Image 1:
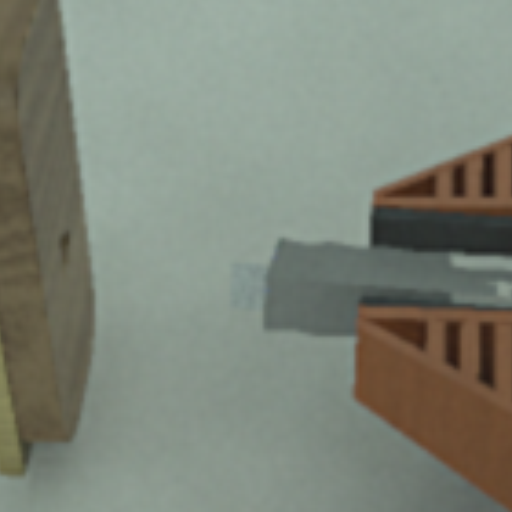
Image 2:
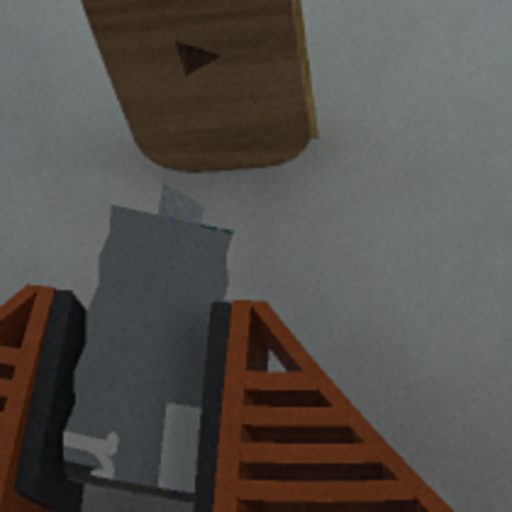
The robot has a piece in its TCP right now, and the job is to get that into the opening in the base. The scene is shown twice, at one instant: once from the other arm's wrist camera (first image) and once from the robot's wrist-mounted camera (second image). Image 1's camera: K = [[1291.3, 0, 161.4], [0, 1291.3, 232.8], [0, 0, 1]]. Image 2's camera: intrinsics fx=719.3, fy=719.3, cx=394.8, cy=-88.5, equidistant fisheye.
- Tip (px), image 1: (233, 279)
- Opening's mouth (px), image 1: (65, 249)
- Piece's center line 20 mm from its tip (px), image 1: (378, 292)
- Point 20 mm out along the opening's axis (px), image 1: (206, 251)
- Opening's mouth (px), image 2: (194, 58)
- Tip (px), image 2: (175, 199)
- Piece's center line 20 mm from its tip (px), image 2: (153, 334)
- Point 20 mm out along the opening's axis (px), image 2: (187, 162)
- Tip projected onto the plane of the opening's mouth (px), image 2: (184, 73)
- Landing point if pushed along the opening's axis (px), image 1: (64, 276)

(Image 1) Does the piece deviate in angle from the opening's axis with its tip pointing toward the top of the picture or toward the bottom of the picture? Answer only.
Up

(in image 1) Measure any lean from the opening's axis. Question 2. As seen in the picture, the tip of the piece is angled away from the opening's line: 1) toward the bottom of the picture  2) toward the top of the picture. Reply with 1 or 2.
2

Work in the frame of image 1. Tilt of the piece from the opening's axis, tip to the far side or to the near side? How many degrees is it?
Far side, 5°

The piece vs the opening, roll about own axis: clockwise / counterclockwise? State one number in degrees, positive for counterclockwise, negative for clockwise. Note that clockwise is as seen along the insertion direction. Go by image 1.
-19

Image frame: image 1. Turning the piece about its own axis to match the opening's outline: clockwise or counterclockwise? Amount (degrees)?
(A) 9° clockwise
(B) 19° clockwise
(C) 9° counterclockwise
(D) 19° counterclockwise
D
